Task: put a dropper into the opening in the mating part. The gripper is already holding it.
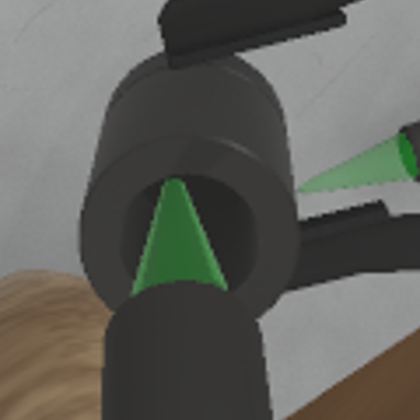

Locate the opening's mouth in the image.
(188, 241)
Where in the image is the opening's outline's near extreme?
(193, 174)
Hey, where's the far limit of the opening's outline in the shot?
(184, 306)
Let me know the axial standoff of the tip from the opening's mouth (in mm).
0.7 mm
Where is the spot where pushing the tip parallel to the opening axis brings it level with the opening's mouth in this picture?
(174, 186)
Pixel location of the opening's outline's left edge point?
(118, 236)
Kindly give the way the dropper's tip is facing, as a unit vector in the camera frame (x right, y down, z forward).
[-0.03, -0.52, 0.85]
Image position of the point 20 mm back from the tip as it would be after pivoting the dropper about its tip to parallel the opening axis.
(168, 256)
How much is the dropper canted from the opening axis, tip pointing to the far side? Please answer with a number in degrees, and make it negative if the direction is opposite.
-10.7
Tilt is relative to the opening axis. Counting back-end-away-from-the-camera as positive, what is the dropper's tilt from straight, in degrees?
10.7 degrees
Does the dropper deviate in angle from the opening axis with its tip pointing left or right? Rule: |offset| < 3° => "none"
left
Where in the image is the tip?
(173, 188)
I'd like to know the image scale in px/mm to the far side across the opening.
8.4
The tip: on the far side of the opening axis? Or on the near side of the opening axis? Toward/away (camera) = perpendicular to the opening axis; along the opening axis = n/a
near side
